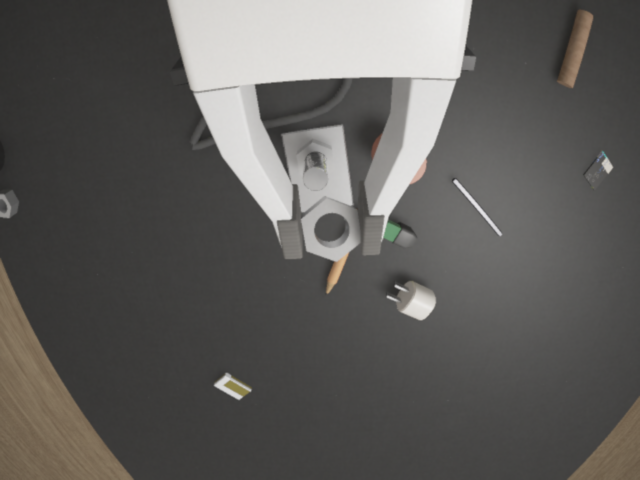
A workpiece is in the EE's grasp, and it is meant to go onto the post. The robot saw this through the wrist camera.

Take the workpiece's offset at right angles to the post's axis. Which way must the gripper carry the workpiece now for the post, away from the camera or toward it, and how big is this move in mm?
Toward the camera, 6.9 mm.
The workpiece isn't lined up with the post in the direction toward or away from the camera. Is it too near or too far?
Too far
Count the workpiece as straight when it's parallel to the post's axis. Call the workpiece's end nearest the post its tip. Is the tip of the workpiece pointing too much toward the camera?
No
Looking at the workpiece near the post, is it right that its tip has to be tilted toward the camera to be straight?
Yes
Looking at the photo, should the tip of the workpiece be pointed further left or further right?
It should be pointed further right.
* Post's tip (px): (315, 179)
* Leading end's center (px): (329, 225)
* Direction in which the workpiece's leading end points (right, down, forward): [-0.06, -0.21, 0.98]
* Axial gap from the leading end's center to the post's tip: 51.5 mm
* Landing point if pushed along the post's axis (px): (326, 189)
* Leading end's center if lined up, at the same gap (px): (314, 212)
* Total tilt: 16.2°
